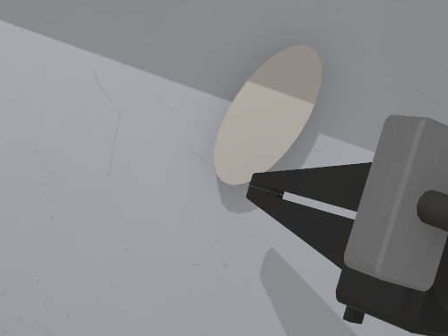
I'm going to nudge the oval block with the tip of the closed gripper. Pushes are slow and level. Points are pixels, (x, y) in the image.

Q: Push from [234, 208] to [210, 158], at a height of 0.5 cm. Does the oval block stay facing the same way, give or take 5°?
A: No
